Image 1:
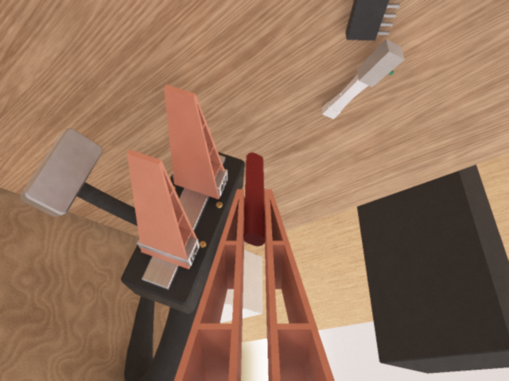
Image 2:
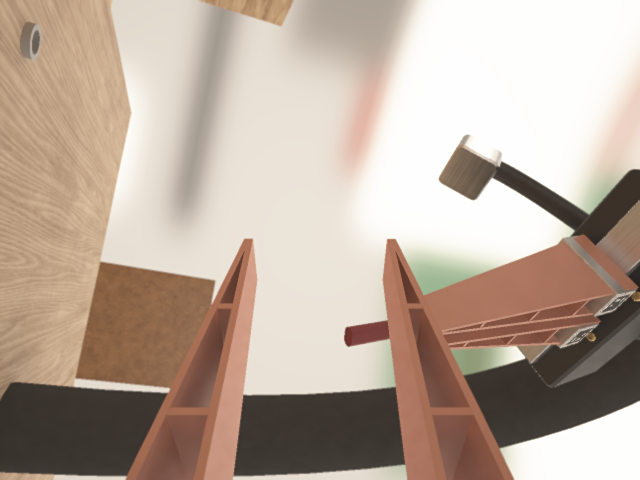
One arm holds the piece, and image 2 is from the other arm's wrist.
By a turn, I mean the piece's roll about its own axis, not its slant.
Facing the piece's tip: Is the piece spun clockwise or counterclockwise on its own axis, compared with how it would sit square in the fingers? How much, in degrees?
Counterclockwise, 30°
